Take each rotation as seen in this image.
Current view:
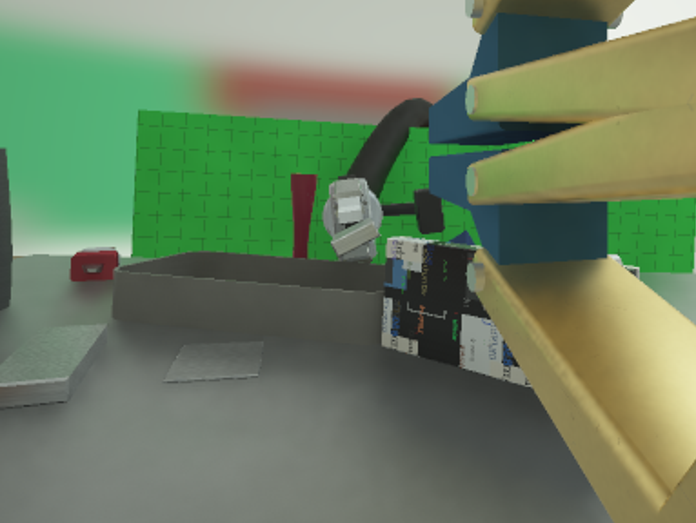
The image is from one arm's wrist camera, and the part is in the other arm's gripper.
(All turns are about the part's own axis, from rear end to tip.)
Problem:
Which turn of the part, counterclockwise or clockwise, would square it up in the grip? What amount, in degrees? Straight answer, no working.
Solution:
Clockwise, 19 deg

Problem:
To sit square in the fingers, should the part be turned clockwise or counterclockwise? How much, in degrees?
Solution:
Clockwise, 19 deg
